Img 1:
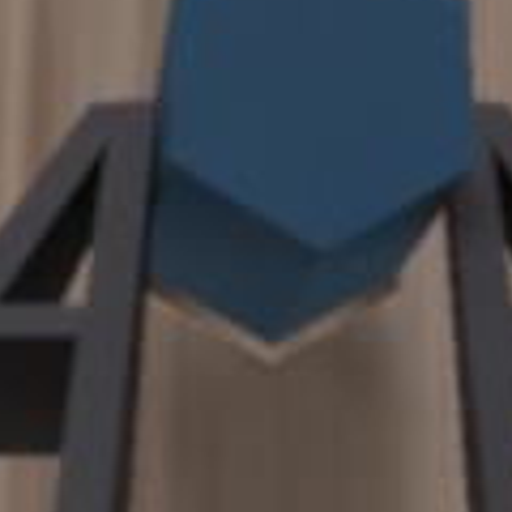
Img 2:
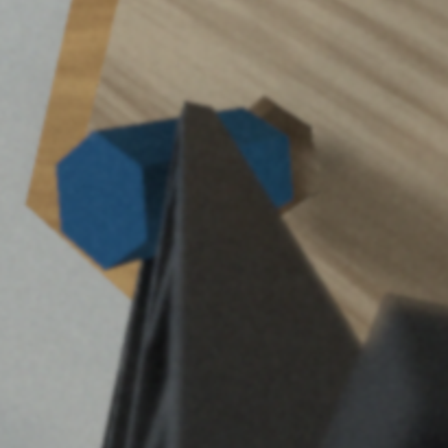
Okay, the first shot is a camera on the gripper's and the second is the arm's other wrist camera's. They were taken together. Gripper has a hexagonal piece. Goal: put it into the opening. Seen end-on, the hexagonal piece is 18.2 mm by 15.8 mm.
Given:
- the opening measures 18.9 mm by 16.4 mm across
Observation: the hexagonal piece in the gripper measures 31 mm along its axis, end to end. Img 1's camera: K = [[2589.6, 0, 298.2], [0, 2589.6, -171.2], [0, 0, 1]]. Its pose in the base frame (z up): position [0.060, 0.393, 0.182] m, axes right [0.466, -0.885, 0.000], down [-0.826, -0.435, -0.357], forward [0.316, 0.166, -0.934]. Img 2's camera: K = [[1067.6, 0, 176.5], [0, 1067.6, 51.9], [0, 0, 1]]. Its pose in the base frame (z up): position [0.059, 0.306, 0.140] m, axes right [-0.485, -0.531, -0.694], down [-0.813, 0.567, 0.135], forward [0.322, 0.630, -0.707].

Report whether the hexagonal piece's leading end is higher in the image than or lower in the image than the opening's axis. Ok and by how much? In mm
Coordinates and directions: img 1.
0.2 mm lower

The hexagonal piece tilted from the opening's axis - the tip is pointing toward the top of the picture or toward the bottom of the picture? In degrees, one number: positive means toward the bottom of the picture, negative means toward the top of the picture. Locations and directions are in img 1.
-1
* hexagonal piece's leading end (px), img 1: [272, 202]
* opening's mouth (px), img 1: [272, 219]
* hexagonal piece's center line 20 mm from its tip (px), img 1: [301, 128]
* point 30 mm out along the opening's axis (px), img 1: [267, 101]
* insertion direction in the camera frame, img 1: [0.00, 0.36, 0.93]
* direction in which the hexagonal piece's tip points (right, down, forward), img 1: [-0.09, 0.34, 0.94]
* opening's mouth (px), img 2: [272, 157]
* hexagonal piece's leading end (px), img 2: [248, 166]
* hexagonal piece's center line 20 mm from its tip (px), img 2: [159, 187]
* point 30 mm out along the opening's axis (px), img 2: [131, 203]
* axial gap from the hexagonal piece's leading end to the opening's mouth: 6.0 mm
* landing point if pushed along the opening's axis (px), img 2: [273, 158]
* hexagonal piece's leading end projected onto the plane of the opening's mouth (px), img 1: [273, 222]

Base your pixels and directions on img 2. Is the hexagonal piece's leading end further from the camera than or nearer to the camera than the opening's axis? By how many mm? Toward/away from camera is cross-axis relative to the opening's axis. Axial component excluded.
0.2 mm nearer
